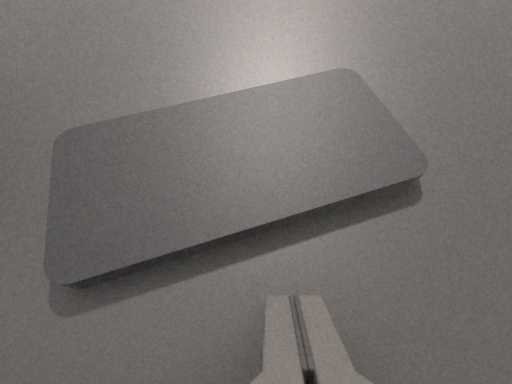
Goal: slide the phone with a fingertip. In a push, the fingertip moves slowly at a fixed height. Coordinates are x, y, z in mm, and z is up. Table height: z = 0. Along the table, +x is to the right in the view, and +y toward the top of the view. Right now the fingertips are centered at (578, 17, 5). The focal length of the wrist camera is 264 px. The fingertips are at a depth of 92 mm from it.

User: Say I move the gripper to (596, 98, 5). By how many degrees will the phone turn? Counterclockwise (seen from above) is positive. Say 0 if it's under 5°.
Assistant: 28
